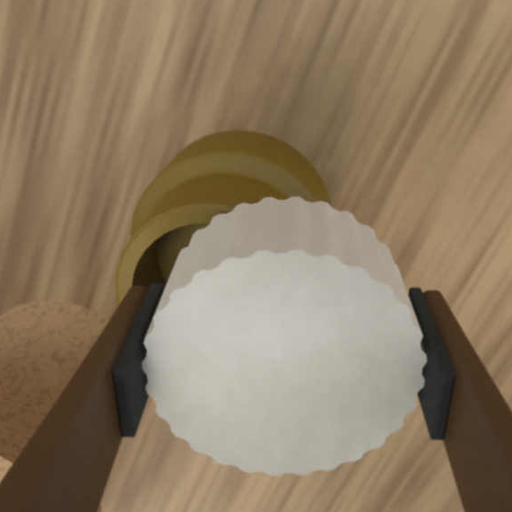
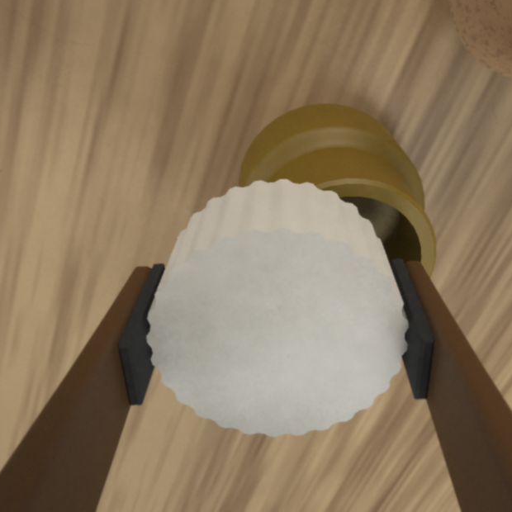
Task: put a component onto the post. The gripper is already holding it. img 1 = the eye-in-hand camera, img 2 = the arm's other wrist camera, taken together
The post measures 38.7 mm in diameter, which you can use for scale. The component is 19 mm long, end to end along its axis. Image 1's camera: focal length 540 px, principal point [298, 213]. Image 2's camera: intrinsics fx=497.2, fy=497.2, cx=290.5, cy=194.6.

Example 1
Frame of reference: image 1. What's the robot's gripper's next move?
Tilt the component's back end 4° left, pivoting on its leading end. Shift the component 14 mm left and 4 mm away from the camera. Then guide it straight on.
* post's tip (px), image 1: [213, 298]
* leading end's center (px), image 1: [286, 304]
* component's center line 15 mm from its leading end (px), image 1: [285, 356]
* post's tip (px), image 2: [346, 264]
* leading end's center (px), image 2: [279, 278]
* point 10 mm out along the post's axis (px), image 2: [355, 294]
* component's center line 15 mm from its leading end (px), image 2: [278, 326]
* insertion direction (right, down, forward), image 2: [-0.07, -0.43, 0.90]
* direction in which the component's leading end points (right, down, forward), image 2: [-0.01, -0.41, 0.91]
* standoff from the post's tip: 2 mm
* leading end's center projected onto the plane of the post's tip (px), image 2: [278, 271]
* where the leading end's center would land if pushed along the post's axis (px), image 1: [286, 297]
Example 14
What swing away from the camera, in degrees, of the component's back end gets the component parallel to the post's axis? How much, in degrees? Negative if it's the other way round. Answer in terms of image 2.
2
